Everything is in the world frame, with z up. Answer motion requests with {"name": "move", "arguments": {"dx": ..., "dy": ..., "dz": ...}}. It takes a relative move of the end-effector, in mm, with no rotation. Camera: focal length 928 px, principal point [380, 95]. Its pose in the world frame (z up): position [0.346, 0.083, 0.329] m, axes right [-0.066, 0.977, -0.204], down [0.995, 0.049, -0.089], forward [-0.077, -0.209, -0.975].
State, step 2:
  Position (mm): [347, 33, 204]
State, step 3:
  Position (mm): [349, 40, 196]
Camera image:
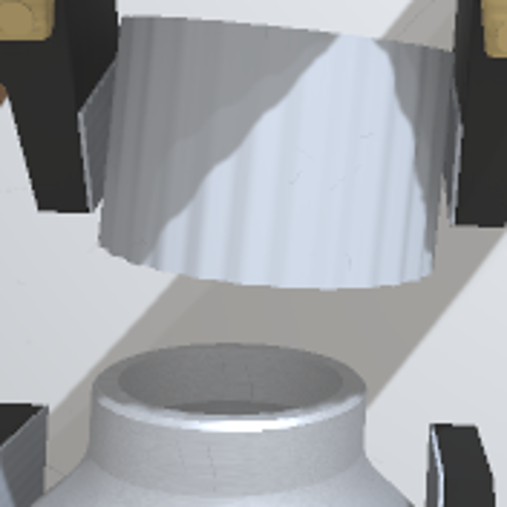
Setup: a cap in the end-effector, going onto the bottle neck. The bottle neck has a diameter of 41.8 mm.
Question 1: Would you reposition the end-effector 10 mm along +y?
{"name": "move", "arguments": {"dx": 0, "dy": 10, "dz": 0}}
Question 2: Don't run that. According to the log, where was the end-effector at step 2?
[347, 33, 204]
